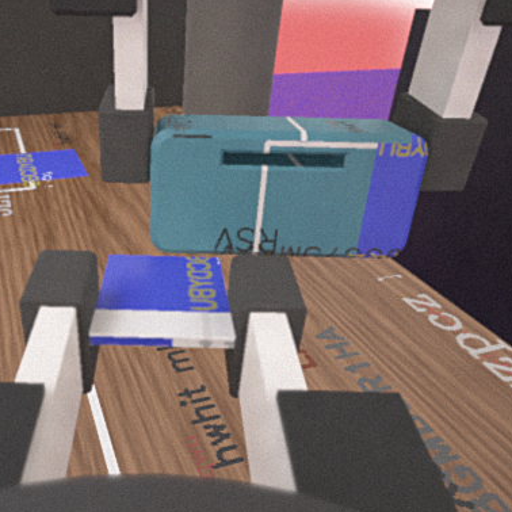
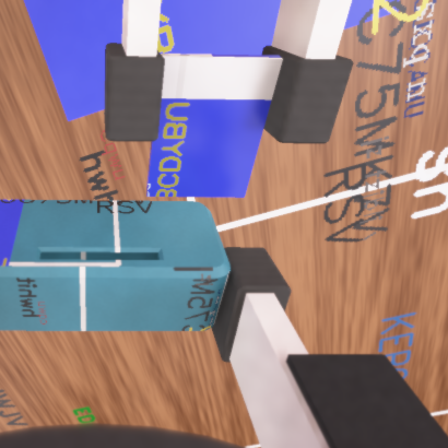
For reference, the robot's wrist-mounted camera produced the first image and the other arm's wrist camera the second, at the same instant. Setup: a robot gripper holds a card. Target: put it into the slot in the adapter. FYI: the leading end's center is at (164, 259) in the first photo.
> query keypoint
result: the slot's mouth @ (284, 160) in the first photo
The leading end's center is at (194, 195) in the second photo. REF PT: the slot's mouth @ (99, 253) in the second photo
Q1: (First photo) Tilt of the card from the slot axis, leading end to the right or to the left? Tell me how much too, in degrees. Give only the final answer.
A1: 0°
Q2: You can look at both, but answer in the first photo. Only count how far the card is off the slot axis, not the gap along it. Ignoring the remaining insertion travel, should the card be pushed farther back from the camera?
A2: No.
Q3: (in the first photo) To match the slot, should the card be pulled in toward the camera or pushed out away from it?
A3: Pulled in
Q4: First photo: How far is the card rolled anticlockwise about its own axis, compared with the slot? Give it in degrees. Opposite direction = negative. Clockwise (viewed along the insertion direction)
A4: 0
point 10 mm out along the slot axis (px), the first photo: (294, 174)
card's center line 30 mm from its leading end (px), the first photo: (162, 335)
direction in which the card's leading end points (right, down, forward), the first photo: [0.01, -0.44, 0.90]
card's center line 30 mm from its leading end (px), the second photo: (219, 66)
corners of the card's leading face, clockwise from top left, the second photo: (146, 192), (242, 193), (244, 198), (146, 197)
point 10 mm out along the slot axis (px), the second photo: (100, 213)
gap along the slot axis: 0.1 mm
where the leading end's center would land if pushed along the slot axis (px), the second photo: (194, 195)
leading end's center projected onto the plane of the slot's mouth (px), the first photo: (164, 259)
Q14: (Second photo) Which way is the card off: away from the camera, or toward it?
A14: away
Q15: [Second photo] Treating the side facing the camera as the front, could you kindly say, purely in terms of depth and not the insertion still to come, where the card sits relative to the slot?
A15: Behind it
